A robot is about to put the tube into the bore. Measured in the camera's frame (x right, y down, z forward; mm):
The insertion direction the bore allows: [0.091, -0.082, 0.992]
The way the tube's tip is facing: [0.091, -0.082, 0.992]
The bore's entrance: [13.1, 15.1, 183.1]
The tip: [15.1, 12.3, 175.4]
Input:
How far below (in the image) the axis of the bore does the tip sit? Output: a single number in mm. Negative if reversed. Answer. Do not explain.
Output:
-3

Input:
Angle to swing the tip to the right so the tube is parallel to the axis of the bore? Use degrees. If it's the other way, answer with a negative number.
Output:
0

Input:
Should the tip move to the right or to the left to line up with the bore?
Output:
Left
